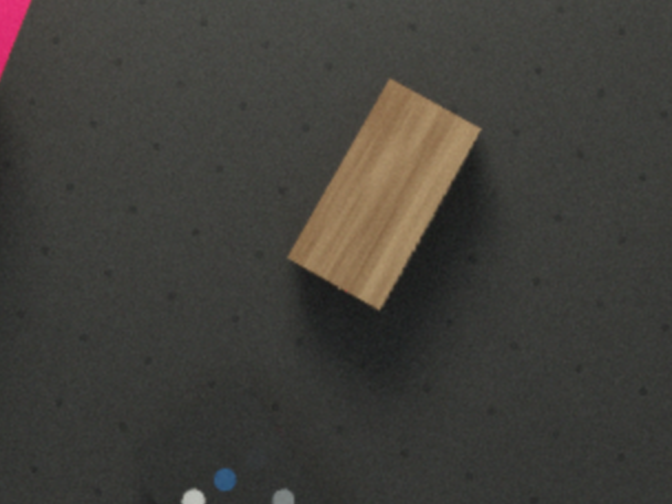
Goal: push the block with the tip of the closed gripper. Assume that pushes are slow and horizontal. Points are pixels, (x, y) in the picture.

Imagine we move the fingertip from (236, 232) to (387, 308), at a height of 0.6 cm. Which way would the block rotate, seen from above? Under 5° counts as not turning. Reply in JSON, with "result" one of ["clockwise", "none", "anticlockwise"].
{"result": "anticlockwise"}
